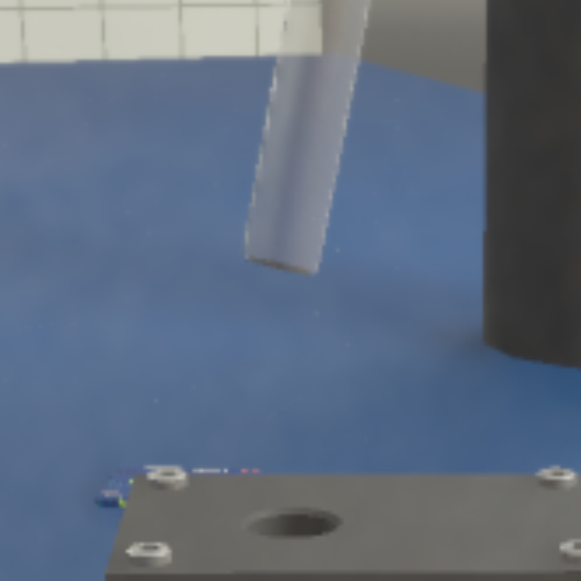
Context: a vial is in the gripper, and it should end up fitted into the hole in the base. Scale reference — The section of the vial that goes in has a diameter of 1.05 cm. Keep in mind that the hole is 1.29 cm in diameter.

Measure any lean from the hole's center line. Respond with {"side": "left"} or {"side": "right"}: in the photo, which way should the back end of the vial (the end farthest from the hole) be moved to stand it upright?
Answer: {"side": "left"}
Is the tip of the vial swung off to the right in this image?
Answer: No.
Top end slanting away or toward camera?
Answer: away
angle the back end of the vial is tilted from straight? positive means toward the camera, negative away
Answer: -5°
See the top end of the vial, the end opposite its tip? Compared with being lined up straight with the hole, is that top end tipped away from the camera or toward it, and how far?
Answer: Away from the camera, 5 degrees.
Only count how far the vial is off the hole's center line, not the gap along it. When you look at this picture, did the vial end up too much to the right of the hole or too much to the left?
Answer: left
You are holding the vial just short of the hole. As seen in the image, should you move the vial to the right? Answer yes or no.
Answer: Yes
